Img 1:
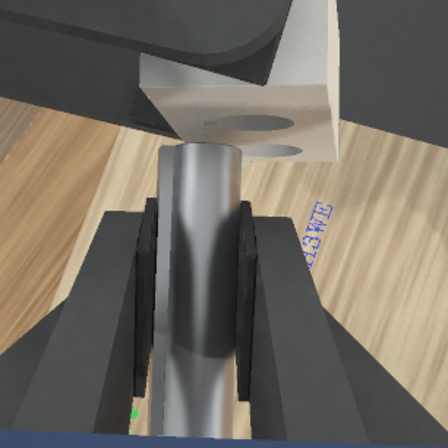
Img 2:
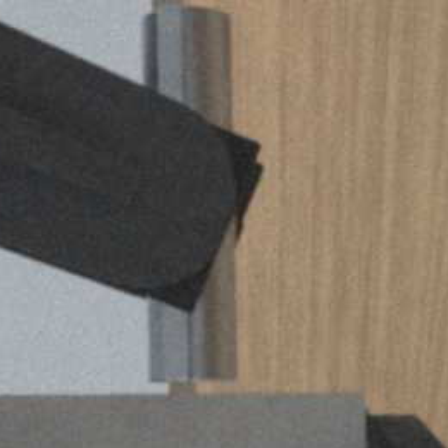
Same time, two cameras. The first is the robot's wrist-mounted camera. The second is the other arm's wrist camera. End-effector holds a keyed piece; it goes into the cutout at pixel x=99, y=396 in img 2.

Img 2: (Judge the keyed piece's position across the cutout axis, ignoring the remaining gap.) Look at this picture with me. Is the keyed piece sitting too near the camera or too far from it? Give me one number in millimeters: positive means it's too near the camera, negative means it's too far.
+6.2 mm
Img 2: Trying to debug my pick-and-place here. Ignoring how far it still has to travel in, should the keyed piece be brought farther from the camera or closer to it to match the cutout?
Farther
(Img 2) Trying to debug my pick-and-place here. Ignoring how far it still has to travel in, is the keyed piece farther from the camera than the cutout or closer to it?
Closer
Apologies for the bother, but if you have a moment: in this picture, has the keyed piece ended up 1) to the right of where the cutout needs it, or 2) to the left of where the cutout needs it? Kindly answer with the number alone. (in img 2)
1
